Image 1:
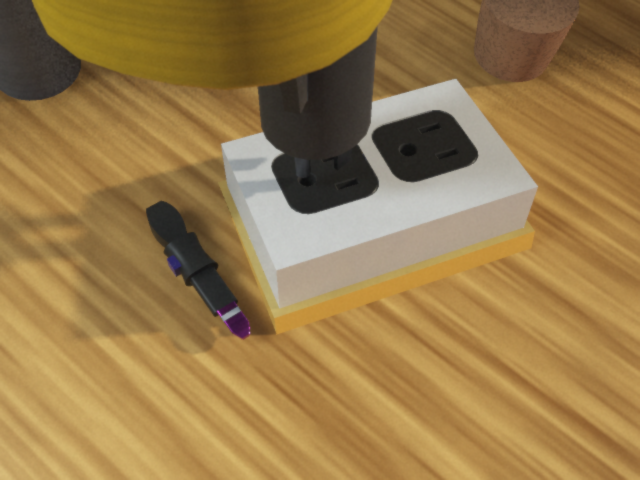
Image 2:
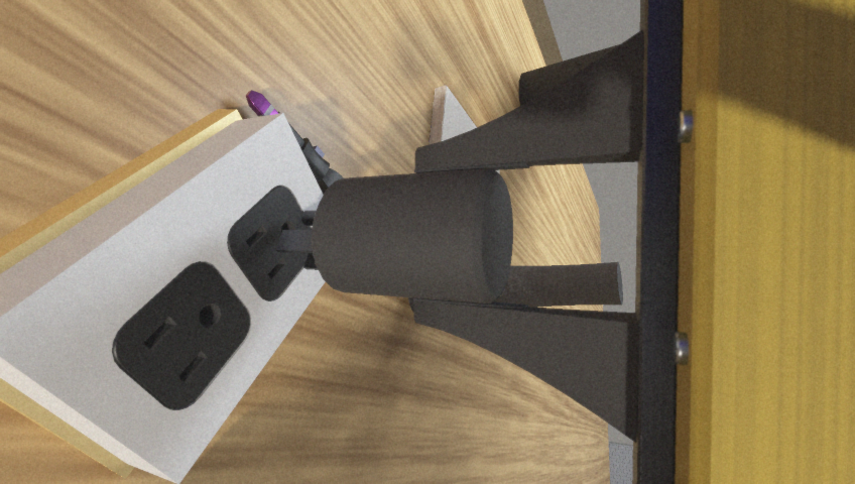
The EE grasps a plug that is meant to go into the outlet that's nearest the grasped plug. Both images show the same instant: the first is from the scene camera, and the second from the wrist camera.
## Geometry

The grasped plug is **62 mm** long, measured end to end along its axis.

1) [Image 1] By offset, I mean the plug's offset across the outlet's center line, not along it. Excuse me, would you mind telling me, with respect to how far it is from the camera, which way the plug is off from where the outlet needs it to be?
Too near the camera
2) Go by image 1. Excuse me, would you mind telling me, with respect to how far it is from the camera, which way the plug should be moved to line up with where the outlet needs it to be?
Farther from the camera
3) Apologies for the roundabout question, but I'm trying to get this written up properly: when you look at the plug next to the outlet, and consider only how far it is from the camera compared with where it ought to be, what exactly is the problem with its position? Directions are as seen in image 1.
It's too close to the camera
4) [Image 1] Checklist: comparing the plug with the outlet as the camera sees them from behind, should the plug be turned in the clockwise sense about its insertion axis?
Yes
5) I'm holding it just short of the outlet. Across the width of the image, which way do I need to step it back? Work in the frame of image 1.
To the right.
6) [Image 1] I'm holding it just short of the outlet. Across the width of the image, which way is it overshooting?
To the left.
